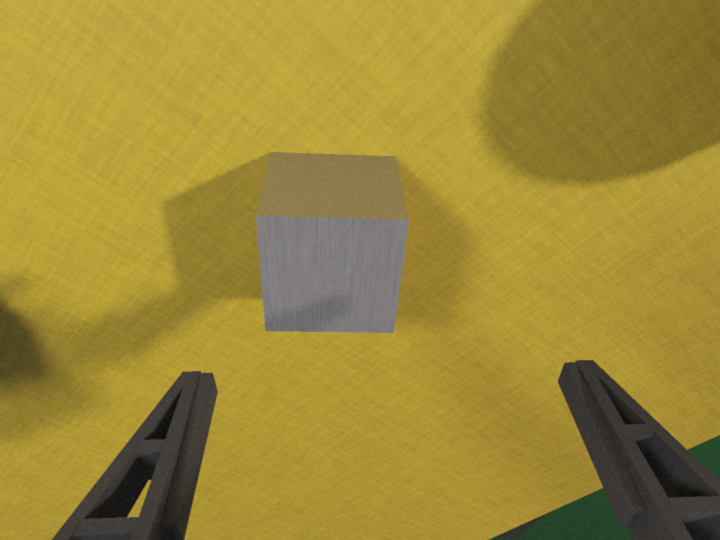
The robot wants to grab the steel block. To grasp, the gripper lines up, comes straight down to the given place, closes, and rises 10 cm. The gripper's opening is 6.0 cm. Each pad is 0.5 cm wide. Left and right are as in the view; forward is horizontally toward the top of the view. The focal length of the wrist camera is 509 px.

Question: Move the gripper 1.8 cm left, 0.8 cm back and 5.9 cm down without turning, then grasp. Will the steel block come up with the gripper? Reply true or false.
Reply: true
